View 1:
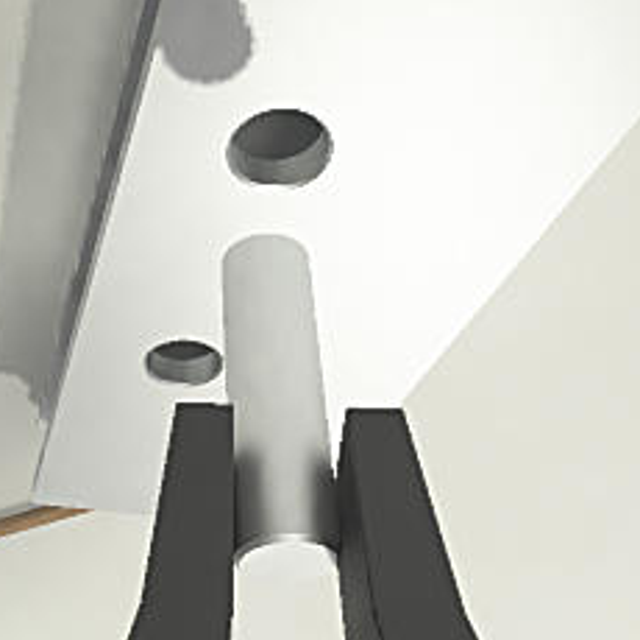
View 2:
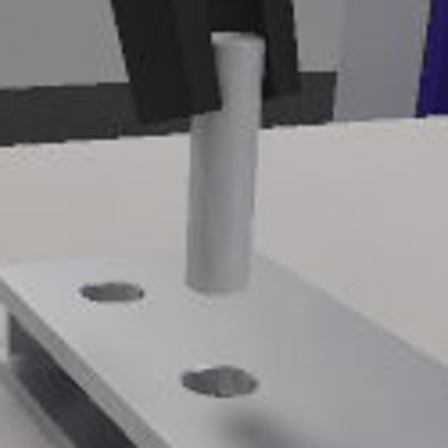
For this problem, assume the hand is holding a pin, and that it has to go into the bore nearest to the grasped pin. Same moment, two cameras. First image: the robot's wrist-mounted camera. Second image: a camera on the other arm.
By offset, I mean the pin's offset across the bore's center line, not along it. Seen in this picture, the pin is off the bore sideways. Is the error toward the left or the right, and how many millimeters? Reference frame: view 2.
Toward the left, 1.9 mm
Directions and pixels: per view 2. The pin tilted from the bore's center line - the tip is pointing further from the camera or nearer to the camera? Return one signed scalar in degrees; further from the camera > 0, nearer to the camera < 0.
-0.9
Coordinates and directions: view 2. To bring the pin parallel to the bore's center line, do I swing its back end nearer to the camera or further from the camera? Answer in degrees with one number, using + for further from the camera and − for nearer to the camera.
-0.9
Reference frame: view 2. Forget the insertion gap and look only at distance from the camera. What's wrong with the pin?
Too close to the camera.
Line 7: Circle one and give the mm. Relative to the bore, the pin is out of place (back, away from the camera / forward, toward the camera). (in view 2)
Forward, toward the camera, 3.1 mm
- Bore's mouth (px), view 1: (279, 152)
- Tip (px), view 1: (265, 261)
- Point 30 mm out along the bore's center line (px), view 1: (293, 298)
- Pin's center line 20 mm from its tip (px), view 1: (273, 370)
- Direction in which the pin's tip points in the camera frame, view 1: [-0.02, -0.84, 0.55]
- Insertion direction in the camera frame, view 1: [-0.02, -0.85, 0.53]
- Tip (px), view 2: (216, 287)
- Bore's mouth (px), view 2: (219, 380)
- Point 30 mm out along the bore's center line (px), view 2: (229, 245)
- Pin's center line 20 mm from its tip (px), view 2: (221, 189)
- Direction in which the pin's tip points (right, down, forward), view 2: [0.00, 0.89, 0.46]
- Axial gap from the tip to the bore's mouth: 22.0 mm
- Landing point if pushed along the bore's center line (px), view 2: (210, 385)
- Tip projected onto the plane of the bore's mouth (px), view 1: (257, 156)
